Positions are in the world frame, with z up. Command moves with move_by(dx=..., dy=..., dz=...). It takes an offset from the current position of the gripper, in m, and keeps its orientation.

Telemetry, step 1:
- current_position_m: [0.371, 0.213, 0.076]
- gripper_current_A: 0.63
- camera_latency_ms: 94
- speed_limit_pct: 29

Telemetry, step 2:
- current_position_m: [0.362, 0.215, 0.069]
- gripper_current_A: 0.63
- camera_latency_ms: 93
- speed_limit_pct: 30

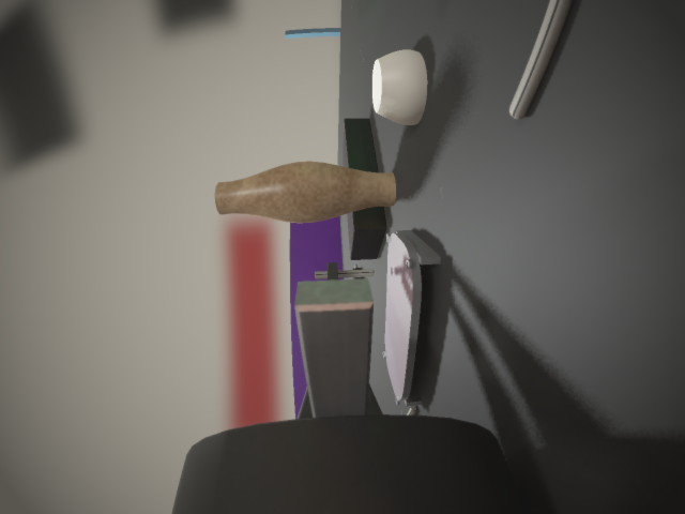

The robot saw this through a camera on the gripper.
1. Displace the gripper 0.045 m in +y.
move_by(dx=0.000, dy=0.045, dz=0.000)

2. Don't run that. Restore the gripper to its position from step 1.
move_by(dx=0.009, dy=-0.002, dz=0.007)

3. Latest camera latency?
93 ms
